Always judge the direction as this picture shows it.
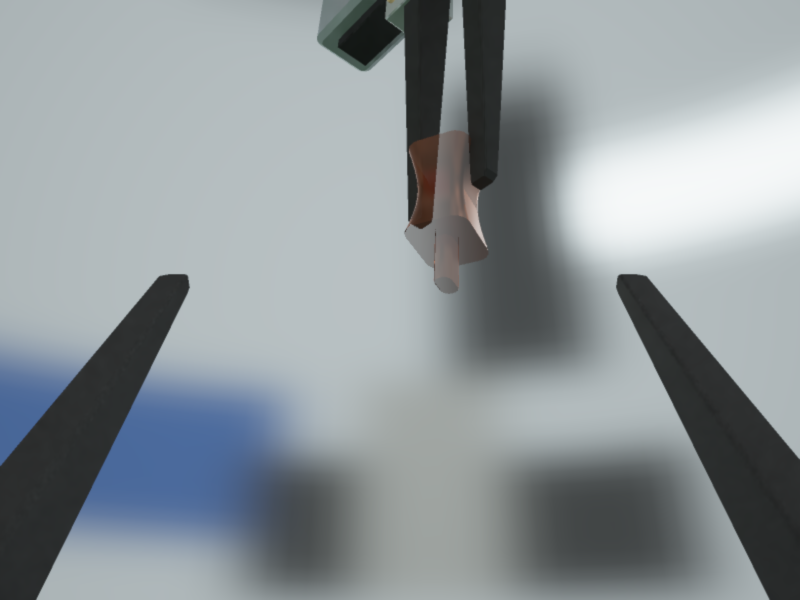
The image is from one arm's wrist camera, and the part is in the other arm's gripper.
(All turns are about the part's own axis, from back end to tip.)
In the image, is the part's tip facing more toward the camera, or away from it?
toward
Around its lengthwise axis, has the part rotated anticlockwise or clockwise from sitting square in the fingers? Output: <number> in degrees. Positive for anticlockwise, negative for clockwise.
-24
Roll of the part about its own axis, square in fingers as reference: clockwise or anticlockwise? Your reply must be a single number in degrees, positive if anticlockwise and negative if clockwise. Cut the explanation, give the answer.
-24
